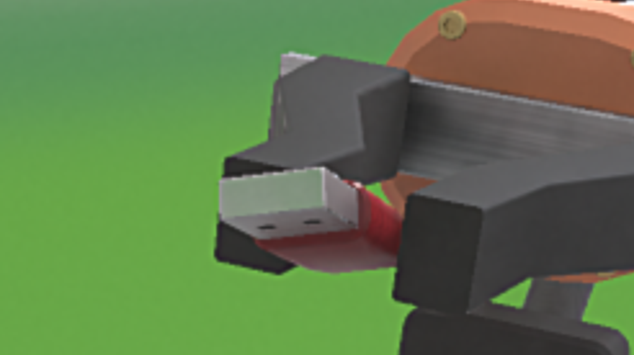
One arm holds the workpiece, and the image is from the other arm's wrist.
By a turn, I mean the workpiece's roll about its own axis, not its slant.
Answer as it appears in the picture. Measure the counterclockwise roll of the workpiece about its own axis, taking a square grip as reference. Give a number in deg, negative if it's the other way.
17
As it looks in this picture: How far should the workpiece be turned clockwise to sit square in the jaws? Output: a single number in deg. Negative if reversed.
17
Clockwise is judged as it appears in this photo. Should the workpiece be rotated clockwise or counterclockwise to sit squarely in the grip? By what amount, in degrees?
clockwise, 17°
